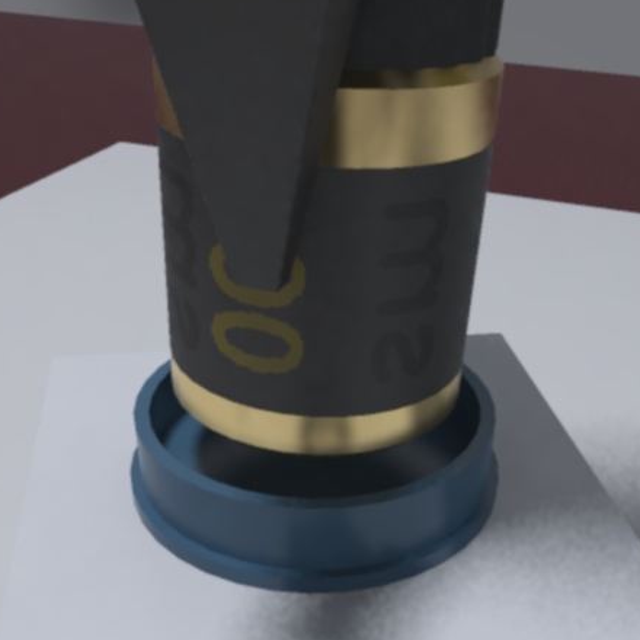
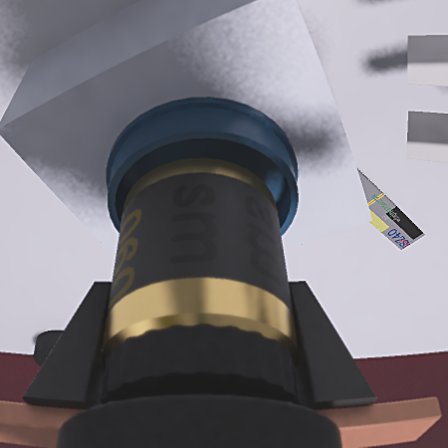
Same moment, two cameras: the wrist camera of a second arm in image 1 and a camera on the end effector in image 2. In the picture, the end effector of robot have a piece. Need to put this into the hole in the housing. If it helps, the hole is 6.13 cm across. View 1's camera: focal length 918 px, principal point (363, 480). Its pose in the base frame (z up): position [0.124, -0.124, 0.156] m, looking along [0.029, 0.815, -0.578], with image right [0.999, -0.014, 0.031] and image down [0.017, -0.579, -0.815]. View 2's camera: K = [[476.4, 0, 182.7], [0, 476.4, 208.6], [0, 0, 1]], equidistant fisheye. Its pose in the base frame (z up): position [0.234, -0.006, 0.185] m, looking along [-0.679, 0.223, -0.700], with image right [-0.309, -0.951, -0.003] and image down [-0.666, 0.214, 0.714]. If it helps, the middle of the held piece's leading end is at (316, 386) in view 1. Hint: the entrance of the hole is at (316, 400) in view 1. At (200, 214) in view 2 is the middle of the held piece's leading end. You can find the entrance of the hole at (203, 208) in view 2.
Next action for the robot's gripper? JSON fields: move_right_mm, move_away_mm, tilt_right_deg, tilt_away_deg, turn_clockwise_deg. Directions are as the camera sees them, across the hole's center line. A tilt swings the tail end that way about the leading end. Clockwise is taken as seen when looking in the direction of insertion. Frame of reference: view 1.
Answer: {"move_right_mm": 0.0, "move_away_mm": -1.3, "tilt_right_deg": -2, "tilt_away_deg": -1, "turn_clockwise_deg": 0}
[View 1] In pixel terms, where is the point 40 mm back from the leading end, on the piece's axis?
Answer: (325, 168)
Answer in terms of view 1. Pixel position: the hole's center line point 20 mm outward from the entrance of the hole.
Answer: (316, 301)
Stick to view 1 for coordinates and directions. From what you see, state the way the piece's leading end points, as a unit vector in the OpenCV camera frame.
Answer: [-0.06, 0.82, 0.57]
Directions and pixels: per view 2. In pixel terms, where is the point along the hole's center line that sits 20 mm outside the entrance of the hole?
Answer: (204, 253)
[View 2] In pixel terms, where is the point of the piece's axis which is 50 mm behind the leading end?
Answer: (200, 342)
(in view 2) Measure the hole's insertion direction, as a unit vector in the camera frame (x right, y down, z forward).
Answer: [0.00, -0.71, 0.70]
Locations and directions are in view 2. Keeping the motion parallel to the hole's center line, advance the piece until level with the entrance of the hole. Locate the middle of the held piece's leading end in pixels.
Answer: (199, 209)
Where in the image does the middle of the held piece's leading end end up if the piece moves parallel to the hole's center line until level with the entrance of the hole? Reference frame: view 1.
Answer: (316, 397)
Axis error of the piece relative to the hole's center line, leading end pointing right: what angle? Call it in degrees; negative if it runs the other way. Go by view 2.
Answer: +1
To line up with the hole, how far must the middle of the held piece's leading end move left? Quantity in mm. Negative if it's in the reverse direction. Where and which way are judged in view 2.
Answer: -1.2
